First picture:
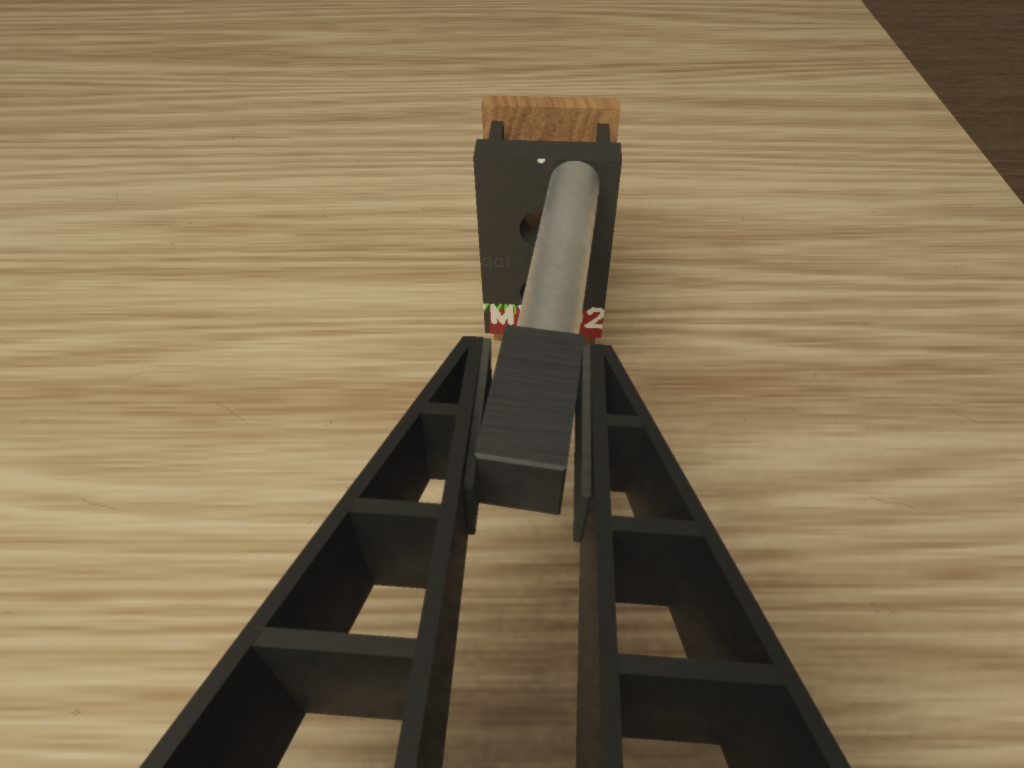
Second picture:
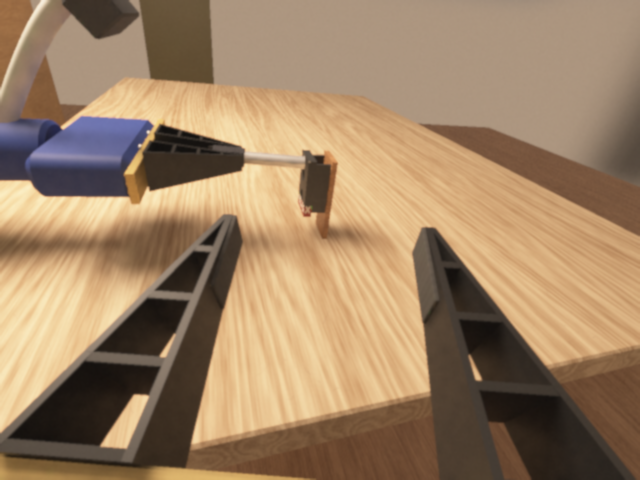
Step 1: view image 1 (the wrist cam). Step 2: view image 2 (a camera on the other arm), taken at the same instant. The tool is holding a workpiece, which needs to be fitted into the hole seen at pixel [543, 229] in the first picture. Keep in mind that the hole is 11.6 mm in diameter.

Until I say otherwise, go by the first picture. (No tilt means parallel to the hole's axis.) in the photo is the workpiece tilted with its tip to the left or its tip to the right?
right
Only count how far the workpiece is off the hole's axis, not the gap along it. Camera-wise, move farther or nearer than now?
Farther
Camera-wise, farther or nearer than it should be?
Nearer
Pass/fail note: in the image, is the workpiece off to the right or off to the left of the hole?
Off to the right
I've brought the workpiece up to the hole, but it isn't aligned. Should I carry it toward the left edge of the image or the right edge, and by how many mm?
The left edge, 6.9 mm
